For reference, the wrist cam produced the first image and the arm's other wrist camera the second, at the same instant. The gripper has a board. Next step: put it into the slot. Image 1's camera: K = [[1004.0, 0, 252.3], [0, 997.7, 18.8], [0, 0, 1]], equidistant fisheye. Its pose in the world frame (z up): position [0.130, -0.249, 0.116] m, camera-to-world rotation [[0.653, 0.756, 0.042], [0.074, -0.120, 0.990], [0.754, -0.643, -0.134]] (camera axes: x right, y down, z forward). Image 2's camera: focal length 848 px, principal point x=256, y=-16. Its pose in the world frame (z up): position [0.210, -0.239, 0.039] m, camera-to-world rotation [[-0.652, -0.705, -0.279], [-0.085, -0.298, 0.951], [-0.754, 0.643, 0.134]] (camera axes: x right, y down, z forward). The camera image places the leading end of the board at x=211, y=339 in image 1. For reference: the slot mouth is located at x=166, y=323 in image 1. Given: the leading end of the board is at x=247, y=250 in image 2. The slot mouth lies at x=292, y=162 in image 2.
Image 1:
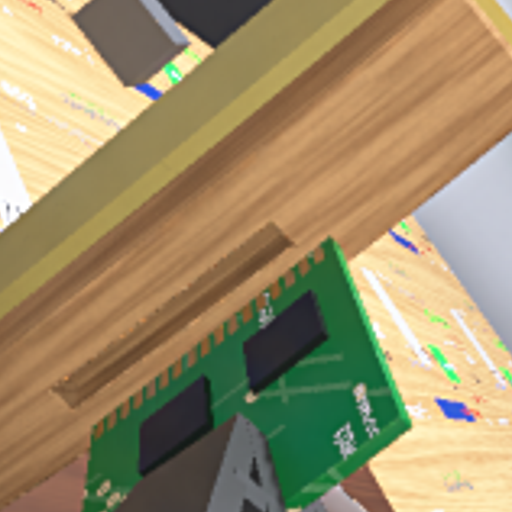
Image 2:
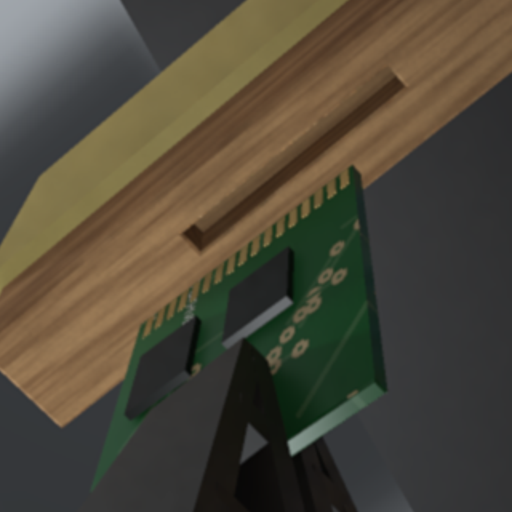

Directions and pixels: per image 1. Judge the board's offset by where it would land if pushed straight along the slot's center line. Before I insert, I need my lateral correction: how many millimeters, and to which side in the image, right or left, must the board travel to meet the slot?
5.5 mm, left

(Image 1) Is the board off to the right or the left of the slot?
It's off to the right.

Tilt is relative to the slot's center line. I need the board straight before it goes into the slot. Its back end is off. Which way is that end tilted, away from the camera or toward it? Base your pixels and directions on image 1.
Toward the camera.

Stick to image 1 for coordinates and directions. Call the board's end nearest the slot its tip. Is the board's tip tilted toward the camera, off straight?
No.

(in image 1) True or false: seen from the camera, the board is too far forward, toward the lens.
True

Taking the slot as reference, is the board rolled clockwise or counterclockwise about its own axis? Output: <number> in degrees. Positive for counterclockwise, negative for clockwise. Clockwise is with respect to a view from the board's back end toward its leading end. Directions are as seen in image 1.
0

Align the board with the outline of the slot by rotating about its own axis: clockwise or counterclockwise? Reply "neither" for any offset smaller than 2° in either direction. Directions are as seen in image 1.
neither

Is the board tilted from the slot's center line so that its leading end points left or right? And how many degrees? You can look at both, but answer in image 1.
4° left

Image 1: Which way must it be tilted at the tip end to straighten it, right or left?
right
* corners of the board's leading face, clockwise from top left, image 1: x=92, y=424, x=329, y=234, x=339, y=244, x=102, y=433
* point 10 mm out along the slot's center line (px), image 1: x=160, y=365
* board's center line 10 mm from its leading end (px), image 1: x=215, y=385
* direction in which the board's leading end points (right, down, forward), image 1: [-0.07, -0.17, 0.98]
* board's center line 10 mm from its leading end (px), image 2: x=240, y=300
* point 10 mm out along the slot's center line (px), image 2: x=295, y=194
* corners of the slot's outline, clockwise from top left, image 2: x=181, y=234, x=388, y=66, x=406, y=87, x=200, y=253
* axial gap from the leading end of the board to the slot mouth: 13.7 mm
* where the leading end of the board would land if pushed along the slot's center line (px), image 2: x=247, y=200
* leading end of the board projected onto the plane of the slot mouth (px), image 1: x=215, y=283

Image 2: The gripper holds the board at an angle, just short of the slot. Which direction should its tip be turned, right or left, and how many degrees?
Left, 4 degrees

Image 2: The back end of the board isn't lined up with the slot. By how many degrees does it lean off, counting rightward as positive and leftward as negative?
-4°

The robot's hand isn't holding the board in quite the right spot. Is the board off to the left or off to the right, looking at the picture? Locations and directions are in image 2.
It's off to the left.

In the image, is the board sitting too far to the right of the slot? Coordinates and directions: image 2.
No

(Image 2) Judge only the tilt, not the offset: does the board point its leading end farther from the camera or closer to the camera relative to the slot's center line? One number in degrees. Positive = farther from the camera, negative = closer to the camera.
-2

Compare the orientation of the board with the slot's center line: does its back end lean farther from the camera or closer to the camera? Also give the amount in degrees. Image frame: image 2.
2° farther
